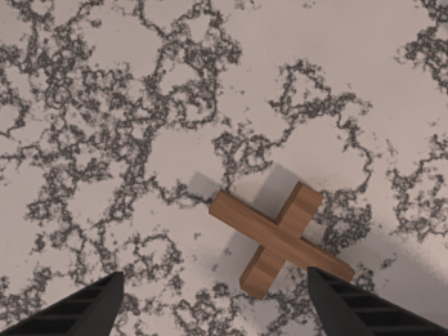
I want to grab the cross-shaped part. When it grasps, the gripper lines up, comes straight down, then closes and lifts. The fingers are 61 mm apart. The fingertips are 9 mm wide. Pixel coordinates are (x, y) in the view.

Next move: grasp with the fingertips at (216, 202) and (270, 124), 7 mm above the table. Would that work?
No.
